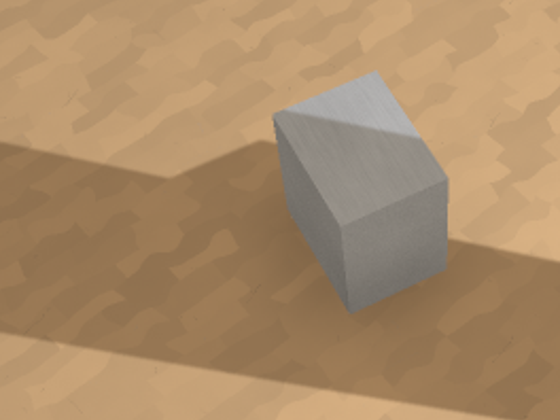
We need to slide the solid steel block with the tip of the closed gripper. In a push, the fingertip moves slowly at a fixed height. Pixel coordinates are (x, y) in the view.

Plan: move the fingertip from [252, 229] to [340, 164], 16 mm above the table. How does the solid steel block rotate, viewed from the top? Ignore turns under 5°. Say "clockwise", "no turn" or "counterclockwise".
clockwise
